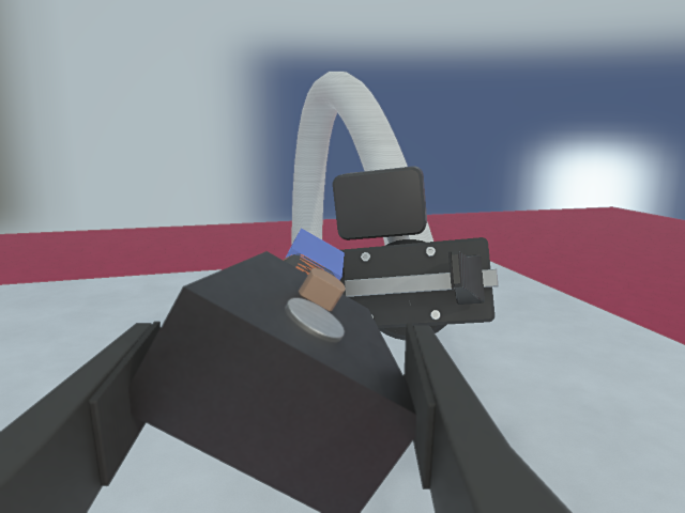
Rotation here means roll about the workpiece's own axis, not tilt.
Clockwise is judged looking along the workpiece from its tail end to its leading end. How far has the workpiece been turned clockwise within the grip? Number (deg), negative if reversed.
+30.2
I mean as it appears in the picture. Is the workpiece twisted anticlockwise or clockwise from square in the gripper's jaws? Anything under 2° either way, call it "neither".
Clockwise
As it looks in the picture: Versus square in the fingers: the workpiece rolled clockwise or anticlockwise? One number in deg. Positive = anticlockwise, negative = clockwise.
-30.2
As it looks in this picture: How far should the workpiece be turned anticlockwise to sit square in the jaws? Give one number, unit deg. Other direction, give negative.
+30.2
